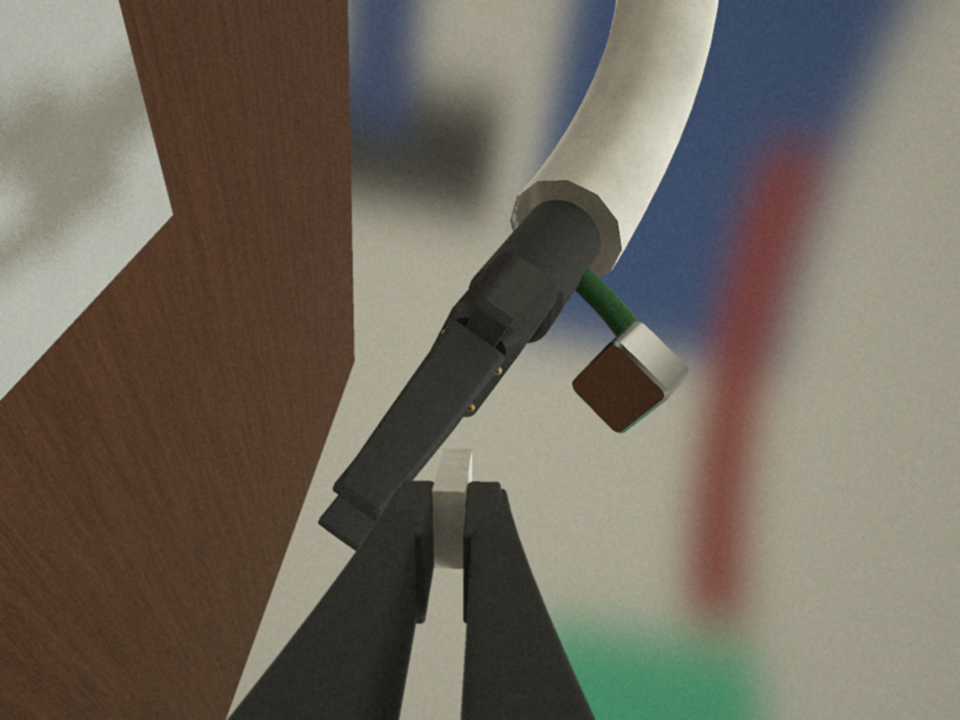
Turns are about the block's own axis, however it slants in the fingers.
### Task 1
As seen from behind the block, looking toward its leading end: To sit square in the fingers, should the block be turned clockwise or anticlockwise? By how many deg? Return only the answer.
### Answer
0.0 deg
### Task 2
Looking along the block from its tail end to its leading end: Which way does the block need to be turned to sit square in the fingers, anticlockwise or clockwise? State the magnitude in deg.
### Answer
0.0 deg
